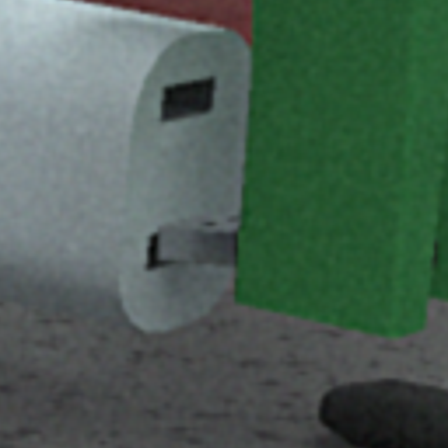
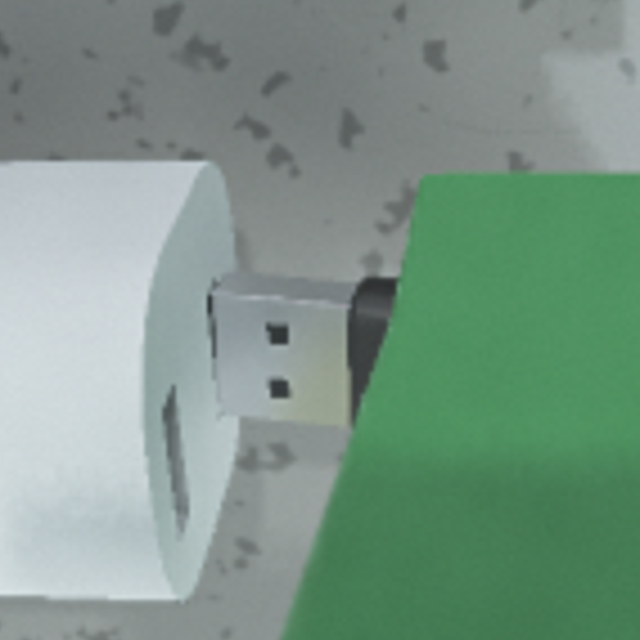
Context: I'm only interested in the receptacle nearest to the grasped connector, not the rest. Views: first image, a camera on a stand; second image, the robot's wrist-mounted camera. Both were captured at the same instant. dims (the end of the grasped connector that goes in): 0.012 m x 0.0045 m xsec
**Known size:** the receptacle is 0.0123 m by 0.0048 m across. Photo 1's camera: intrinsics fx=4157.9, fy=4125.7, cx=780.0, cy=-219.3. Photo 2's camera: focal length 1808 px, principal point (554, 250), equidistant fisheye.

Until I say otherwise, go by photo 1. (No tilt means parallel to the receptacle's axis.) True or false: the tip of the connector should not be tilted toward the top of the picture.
False
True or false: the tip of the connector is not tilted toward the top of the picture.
True
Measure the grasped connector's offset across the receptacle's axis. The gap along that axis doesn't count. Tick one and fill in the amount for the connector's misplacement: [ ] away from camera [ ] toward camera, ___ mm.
Away from camera, 1 mm
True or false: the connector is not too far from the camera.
False
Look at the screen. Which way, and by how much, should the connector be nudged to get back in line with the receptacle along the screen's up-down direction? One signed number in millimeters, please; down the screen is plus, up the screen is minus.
+2 mm
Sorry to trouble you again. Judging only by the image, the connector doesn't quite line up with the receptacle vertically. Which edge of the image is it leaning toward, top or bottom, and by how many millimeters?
Top, 2 mm
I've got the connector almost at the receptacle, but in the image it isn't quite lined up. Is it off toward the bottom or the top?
top
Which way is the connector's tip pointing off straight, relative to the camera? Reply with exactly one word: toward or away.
away
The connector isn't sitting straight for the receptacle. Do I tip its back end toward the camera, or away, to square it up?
Away
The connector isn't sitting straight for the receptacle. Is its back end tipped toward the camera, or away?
Toward
